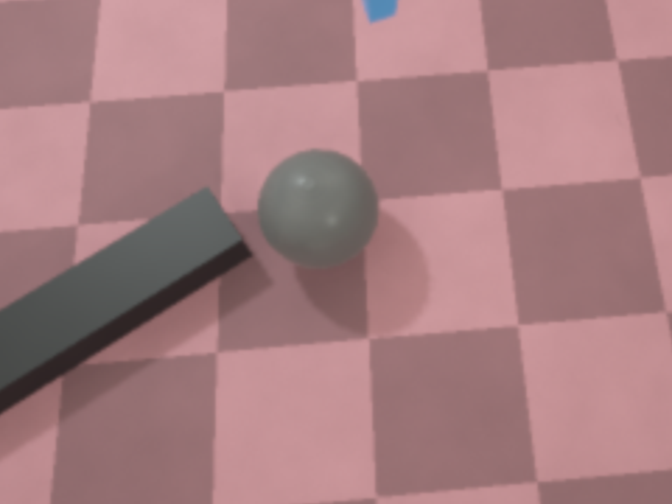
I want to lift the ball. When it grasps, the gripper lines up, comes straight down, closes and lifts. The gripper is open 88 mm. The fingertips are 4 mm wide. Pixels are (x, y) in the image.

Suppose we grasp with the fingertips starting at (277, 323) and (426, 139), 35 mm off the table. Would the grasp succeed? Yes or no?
No
